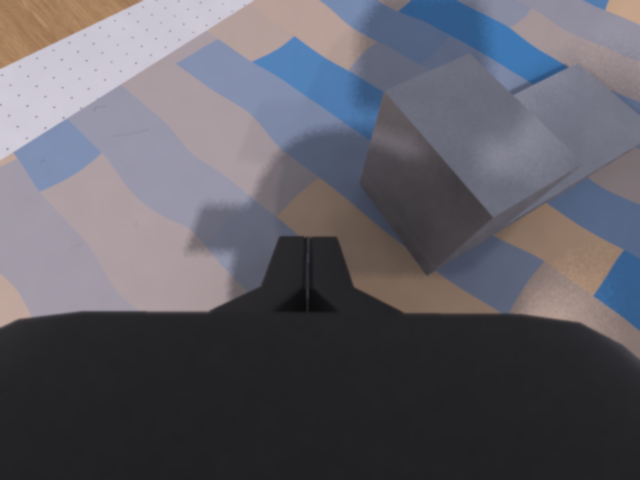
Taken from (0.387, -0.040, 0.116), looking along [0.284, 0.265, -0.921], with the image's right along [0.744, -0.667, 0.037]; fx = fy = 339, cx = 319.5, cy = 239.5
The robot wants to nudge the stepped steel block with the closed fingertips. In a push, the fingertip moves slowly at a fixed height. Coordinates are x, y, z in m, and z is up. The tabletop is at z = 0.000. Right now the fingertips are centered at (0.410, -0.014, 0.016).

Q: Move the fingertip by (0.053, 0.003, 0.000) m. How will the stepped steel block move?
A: It slides, and turns clockwise by about 10° (seen from above).

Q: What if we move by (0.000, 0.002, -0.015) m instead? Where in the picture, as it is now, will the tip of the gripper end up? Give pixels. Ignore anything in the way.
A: (304, 271)
